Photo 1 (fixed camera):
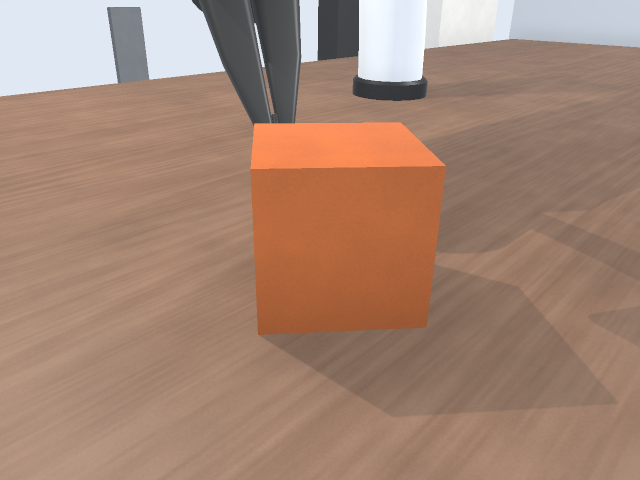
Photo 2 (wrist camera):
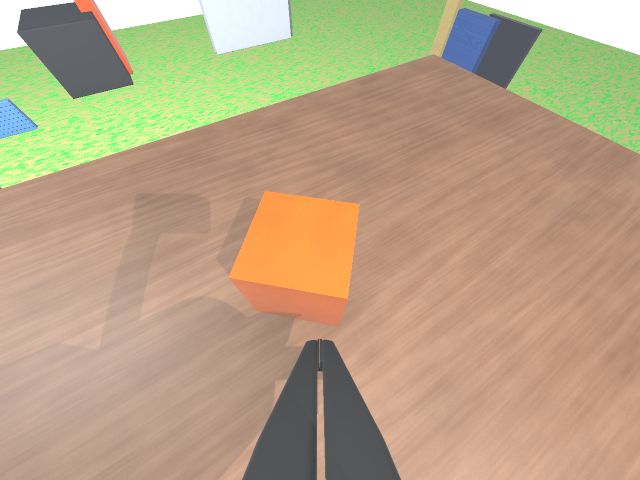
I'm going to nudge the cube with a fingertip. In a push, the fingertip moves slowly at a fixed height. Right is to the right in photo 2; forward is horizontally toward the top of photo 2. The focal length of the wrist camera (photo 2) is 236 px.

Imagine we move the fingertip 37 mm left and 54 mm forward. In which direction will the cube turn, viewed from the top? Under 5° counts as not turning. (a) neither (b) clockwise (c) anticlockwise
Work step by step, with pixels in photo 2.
The push goes from (319, 343) to (260, 249).
In photo 2, it goes mostly up.
The center of mass is at (303, 261). Projected to the push's height, it's at (302, 249).
The push's line passes left of the center of mass.
Pushing up, left of the center of mass, turns it clockwise.
Answer: b
